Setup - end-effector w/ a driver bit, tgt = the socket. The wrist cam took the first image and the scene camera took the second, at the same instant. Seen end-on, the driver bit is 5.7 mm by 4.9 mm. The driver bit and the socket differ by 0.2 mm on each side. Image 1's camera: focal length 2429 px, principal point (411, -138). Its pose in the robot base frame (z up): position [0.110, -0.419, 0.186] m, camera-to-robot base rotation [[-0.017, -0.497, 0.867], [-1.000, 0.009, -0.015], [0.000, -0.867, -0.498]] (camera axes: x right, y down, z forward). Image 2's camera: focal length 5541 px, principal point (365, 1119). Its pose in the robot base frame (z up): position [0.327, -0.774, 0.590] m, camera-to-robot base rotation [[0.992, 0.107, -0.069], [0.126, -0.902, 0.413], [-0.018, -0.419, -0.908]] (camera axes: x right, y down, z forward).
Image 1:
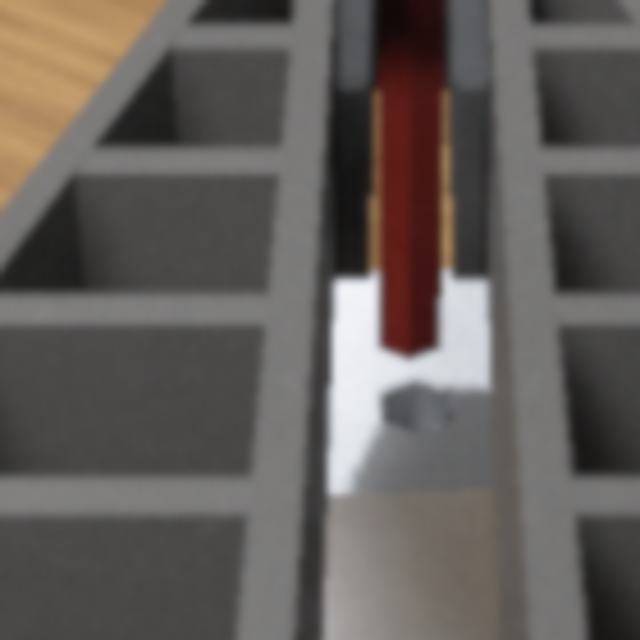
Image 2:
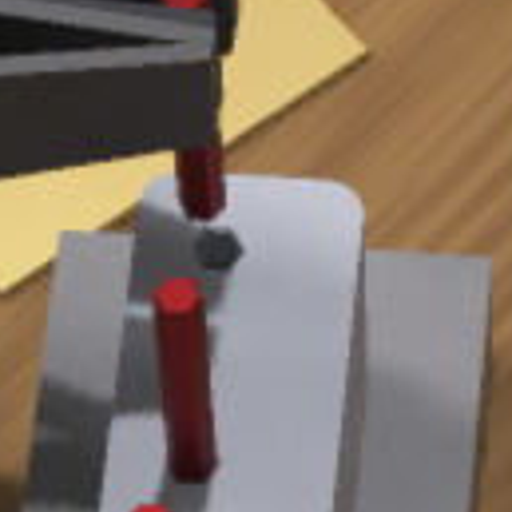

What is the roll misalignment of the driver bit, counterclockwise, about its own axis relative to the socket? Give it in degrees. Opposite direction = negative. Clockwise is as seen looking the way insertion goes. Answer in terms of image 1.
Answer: -3

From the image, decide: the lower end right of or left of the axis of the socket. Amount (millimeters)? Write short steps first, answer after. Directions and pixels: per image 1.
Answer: Lower end at (409, 339), socket at (416, 403)
Gap along the axis ≈ 7.8 mm
Pushed straight in, it lands at (409, 415)
Its miss has a component of 7.7 px left
Scale that way ≈ 12.7 px/mm
Offset = 7.7 / 12.7 = 0.6 mm
So: Left, 0.6 mm

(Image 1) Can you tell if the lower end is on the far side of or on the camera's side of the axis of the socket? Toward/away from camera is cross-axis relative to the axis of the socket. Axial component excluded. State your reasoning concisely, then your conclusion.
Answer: Image 1: lower end at (409, 339), socket at (416, 403)
Image 2: lower end at (202, 204), socket at (217, 249)
Let g be the gap along the axis, d the offset away from image 1's camera, and s the offset to the right in image 1
s ≈ -0.6 mm
In image 1 it looks 4.8 mm out along the axis: 0.74 g + 0.67 d = 4.8
In image 2 it looks -1.3 mm across the axis (right is positive): 0.98 d - 0.22 s = -1.3
Solving: g = 7.8 mm, d = -1.5 mm
So: Camera's side

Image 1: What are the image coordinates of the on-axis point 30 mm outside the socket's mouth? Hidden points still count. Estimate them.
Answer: (417, 91)

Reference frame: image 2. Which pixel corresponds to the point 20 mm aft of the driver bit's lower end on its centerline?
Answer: (193, 102)

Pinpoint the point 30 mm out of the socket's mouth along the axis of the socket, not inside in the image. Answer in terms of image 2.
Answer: (205, 96)

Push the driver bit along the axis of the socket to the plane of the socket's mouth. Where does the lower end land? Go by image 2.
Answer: (205, 243)
